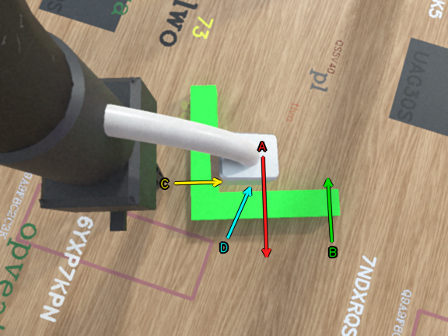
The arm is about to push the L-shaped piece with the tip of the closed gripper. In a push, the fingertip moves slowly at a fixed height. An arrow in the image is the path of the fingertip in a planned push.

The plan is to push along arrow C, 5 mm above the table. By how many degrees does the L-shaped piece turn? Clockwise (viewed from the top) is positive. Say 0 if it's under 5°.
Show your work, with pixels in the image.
The push goes from [175, 183] to [220, 181].
In the image, it goes mostly right.
The center of mass is at [238, 176].
The push's line passes through the center of mass.
Pushing right, through the center of mass, slides it with almost no turn.
Answer: 0
